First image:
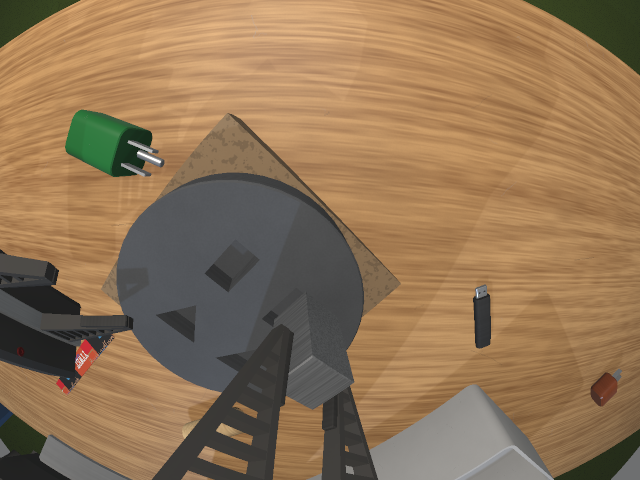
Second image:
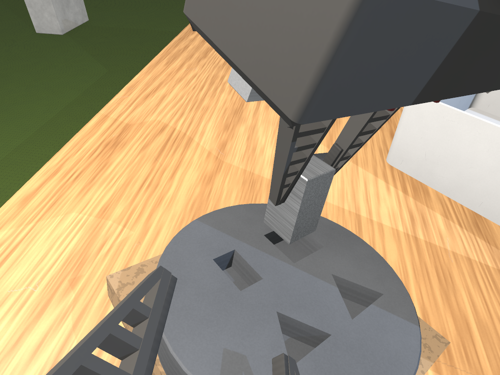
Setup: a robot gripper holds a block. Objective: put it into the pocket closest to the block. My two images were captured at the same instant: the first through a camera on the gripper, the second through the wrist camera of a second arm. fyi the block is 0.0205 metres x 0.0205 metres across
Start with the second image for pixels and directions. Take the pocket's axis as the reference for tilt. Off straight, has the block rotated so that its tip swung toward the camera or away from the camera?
Away from the camera
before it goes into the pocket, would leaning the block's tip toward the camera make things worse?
no
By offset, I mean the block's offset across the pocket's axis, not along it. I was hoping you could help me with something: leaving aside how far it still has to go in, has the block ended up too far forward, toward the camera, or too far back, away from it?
back
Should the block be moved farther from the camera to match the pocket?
No
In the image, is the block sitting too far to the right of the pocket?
No
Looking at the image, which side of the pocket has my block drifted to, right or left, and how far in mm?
Left, 4.7 mm
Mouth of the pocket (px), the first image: (297, 317)
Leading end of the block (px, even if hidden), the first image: (306, 318)
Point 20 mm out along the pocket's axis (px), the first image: (299, 345)
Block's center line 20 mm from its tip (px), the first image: (308, 347)
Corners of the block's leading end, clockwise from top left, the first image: (275, 319), (305, 292), (336, 317), (306, 341)
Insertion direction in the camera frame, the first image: [-0.14, -0.37, 0.92]
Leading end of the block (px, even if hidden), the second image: (289, 226)
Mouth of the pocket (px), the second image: (293, 241)
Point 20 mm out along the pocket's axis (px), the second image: (302, 212)
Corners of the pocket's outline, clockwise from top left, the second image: (263, 235), (293, 221), (324, 246), (294, 263)
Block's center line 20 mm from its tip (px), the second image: (297, 198)
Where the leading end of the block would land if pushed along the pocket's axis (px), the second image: (286, 235)
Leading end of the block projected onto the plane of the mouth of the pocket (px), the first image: (305, 310)
